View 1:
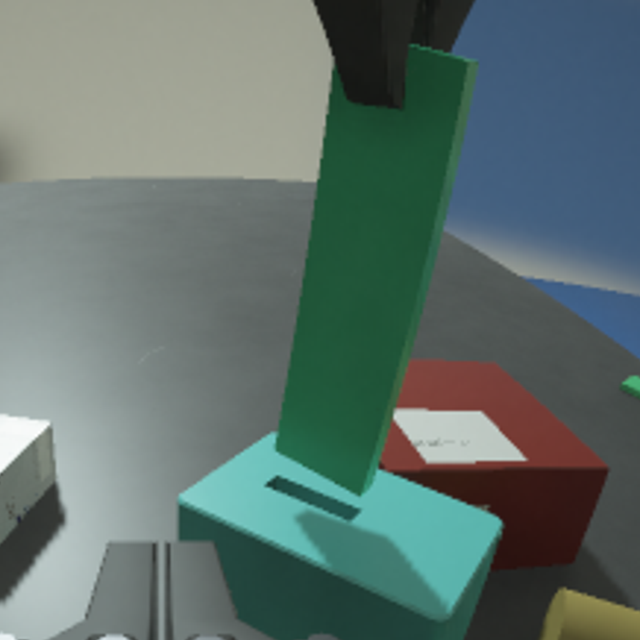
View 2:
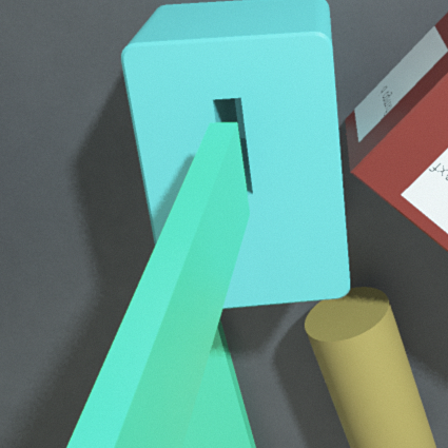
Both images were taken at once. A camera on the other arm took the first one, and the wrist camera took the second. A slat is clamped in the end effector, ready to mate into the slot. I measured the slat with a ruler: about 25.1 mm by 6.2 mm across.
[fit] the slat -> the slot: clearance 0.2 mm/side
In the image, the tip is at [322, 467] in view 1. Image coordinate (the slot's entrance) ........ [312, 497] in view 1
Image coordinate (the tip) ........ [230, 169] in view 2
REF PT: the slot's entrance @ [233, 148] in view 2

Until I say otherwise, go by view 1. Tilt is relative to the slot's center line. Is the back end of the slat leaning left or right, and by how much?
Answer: Right, 4°
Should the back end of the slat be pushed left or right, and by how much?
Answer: Left, 4°
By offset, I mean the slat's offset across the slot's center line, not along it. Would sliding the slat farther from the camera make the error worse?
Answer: No
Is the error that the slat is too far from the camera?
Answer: No
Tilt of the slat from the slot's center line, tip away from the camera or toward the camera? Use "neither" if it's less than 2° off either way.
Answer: Away
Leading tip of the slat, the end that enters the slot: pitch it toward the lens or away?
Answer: Toward the lens
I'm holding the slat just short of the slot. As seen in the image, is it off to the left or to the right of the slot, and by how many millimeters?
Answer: To the right, 1.5 mm
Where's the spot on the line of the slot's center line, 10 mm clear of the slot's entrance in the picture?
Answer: [317, 463]
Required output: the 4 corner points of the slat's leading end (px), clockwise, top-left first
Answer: [273, 451], [287, 440], [372, 485], [360, 498]
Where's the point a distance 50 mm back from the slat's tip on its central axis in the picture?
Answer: [364, 283]
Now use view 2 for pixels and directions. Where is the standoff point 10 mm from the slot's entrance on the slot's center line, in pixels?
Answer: [229, 164]
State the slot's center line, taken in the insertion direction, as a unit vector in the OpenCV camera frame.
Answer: [-0.09, -0.39, 0.91]
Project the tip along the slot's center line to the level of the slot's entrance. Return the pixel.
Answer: [234, 154]
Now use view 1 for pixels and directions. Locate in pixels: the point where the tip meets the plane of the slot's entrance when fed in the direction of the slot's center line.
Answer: [318, 499]
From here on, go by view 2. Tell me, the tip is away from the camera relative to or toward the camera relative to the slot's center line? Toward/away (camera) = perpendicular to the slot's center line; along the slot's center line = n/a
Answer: Away
